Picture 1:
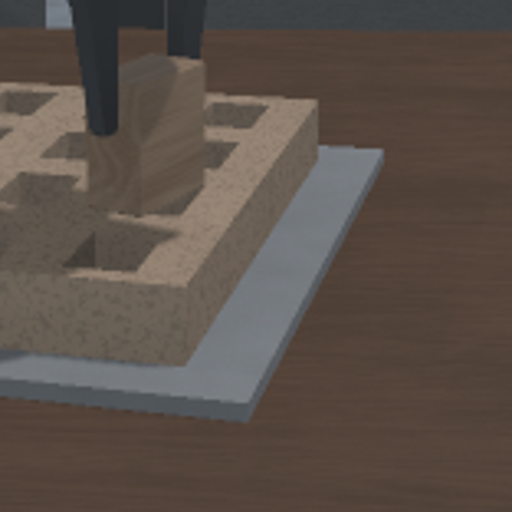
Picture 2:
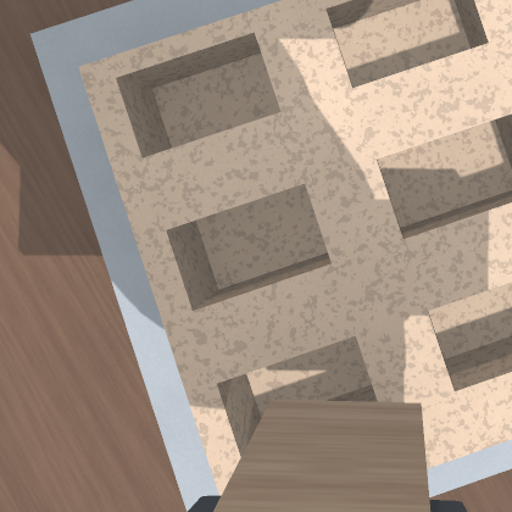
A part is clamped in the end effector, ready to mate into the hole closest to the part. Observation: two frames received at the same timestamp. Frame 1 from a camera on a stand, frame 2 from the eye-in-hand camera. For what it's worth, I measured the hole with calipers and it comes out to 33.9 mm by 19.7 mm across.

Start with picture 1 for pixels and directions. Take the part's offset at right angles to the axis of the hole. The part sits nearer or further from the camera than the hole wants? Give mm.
Further, 8.0 mm.
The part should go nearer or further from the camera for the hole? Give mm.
Nearer, 8.0 mm.
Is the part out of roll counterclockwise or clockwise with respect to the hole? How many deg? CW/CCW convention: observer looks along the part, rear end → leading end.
clockwise, 19°
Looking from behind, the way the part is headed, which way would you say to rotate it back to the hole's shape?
Counterclockwise.
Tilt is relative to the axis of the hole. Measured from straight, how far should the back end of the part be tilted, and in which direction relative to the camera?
2°, away from the camera
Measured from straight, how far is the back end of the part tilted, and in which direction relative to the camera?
2°, toward the camera
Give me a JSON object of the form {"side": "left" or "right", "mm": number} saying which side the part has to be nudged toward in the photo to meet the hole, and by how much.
{"side": "left", "mm": 8.6}
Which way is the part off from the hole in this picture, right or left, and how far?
Right, 8.6 mm
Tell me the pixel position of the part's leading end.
(146, 197)
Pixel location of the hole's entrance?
(114, 250)
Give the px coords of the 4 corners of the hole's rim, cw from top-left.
(95, 229), (165, 235), (135, 272), (61, 266)
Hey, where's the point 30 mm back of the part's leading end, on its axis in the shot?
(145, 89)
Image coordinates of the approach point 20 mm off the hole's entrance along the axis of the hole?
(114, 177)
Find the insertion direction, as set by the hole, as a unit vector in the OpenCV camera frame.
[0.02, 0.98, 0.22]
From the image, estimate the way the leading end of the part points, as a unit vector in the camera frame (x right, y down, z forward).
[0.03, 0.97, 0.25]
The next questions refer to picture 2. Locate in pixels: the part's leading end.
(345, 441)
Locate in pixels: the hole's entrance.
(299, 400)
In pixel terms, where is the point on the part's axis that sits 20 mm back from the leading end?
(333, 506)
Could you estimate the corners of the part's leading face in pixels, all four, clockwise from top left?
(274, 400), (418, 404), (417, 481), (273, 477)
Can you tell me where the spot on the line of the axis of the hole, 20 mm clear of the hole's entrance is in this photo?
(283, 448)
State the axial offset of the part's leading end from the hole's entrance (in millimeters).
12.1 mm
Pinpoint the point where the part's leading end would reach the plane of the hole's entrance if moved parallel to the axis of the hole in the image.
(349, 412)
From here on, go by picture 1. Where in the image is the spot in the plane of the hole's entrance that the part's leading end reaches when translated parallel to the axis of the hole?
(146, 241)
